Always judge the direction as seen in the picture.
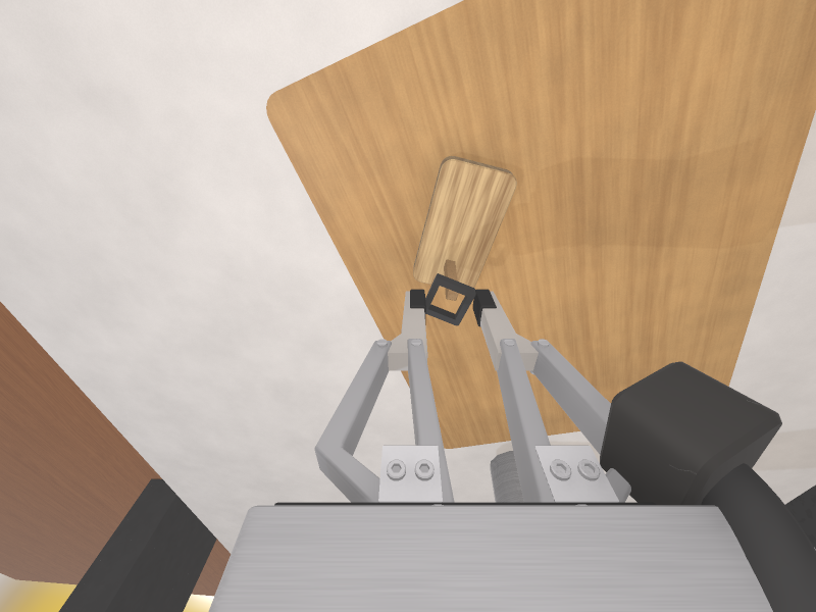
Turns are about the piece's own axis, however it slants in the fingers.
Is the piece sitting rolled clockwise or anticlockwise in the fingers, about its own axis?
Clockwise
